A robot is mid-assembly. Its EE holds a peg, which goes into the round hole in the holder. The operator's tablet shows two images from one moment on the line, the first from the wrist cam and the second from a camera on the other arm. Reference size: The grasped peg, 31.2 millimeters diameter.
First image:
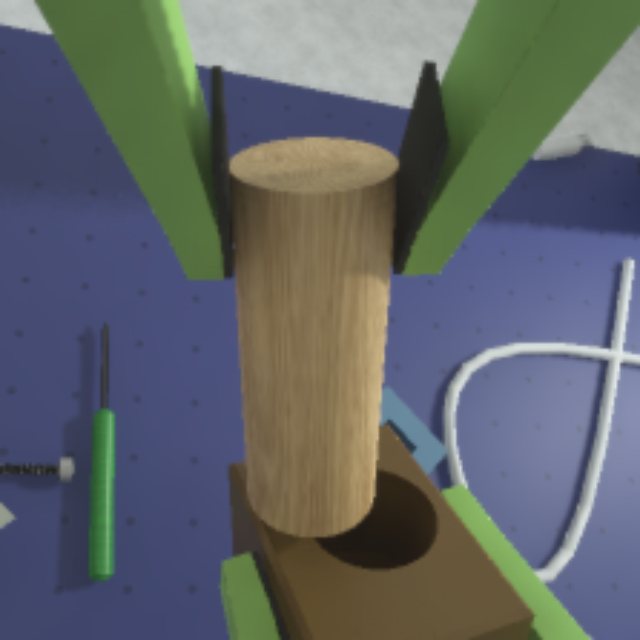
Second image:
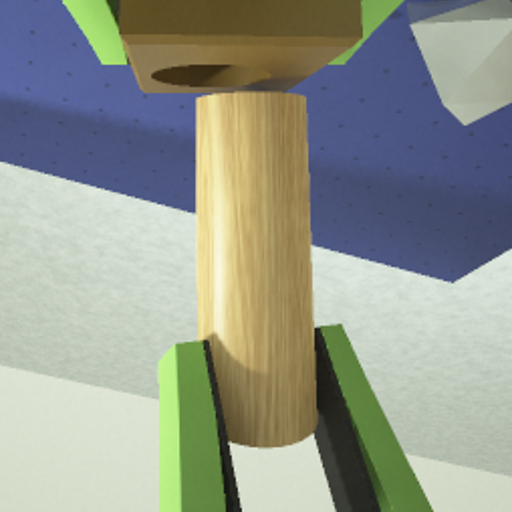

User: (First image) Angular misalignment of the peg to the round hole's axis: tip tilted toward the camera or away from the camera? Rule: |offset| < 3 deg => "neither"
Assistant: neither
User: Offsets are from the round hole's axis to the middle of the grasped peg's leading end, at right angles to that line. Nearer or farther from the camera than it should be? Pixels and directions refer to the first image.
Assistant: farther
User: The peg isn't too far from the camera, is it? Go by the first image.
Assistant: Yes, it is.
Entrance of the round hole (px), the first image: [370, 514]
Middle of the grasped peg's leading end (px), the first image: [310, 487]
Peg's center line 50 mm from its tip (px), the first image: [311, 316]
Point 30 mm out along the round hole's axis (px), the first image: [379, 421]
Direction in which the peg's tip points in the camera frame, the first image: [0.04, 0.85, 0.52]
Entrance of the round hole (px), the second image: [210, 77]
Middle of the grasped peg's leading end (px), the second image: [250, 99]
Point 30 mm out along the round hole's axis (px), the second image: [210, 190]
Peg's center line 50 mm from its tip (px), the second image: [253, 281]
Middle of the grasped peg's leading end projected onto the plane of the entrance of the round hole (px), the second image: [250, 83]
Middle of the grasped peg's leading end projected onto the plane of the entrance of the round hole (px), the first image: [309, 500]
